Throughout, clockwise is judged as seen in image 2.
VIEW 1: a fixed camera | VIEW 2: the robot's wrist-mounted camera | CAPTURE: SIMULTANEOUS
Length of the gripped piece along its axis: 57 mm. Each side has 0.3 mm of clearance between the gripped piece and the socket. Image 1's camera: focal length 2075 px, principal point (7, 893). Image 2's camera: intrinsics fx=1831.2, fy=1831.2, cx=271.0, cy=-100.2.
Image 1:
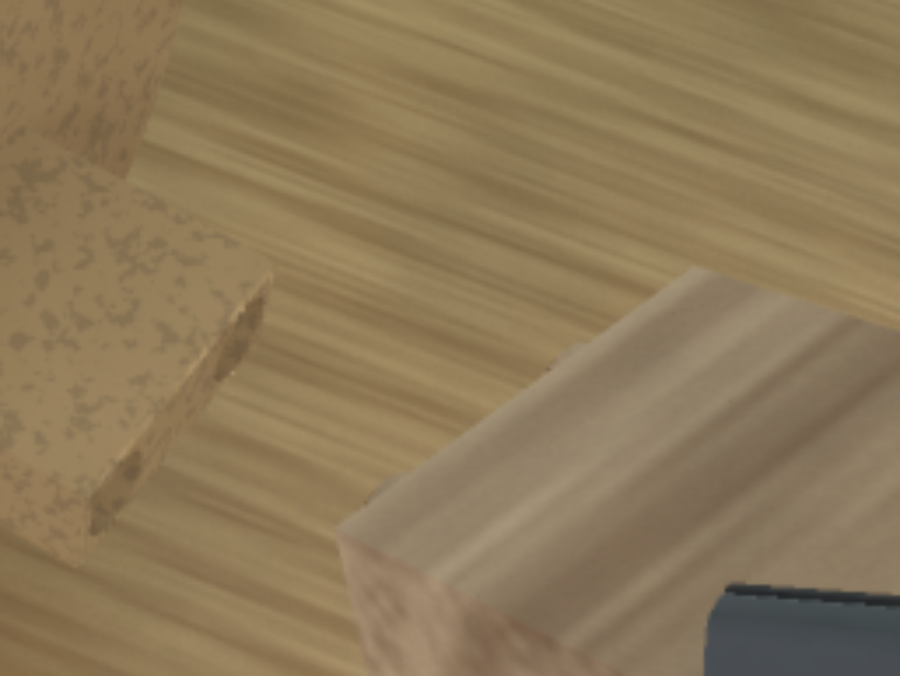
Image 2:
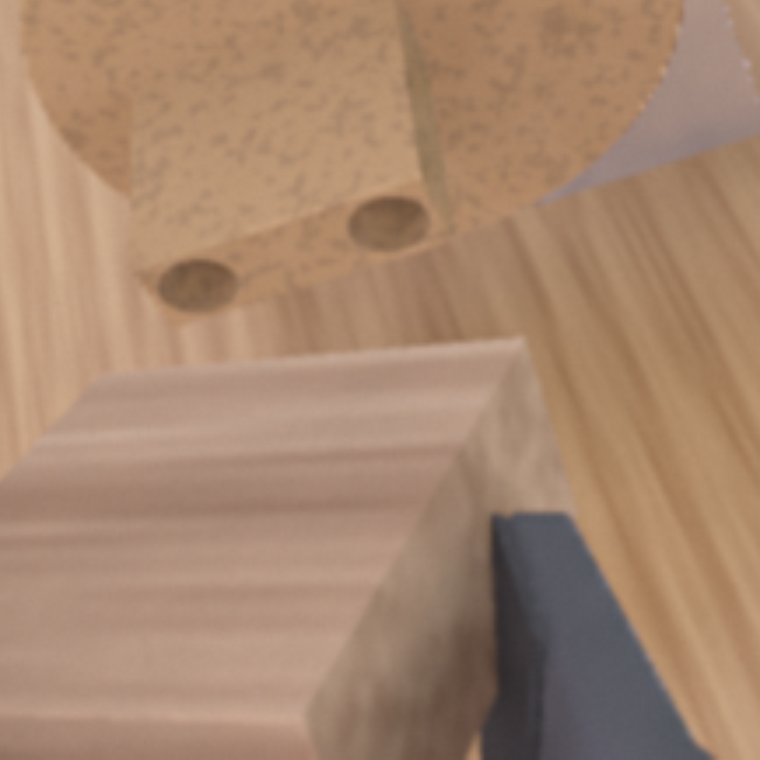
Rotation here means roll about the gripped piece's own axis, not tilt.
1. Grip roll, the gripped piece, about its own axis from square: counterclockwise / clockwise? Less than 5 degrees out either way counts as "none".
counterclockwise

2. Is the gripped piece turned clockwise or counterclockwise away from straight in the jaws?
counterclockwise
